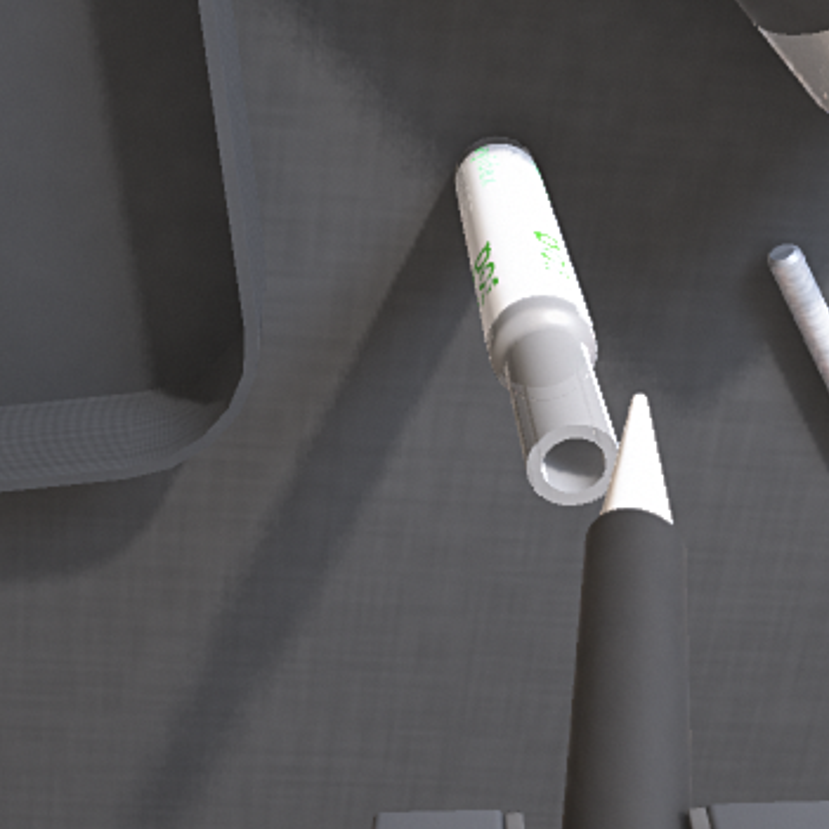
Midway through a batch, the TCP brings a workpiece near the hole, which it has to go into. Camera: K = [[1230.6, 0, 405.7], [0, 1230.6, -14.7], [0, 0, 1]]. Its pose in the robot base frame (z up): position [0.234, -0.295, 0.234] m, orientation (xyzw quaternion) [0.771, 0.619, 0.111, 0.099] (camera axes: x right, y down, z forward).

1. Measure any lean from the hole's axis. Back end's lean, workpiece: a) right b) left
b
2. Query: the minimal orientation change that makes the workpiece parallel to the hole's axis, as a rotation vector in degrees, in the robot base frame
[-14, 3, 0]
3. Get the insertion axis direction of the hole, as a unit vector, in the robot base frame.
[0.00, 0.00, -1.00]
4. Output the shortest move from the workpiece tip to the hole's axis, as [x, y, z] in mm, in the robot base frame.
[25.7, -7.8, 0.0]
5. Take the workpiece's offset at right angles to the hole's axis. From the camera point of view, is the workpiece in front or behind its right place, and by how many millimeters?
In front, 25 mm
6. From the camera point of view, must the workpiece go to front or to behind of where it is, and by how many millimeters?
To behind, 25 mm
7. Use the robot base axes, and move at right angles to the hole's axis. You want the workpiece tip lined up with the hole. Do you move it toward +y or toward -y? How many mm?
8 mm -y
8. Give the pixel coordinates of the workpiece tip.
(639, 399)
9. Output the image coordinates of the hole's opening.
(574, 465)
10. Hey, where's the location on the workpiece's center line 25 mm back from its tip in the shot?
(634, 559)
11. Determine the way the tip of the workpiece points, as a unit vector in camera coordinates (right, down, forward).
[0.19, -0.29, 0.94]
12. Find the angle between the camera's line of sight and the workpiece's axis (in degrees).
35
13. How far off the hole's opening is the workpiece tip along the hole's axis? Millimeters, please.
23 mm
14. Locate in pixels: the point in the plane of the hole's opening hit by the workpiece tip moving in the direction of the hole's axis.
(599, 293)
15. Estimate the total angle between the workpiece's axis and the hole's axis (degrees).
14
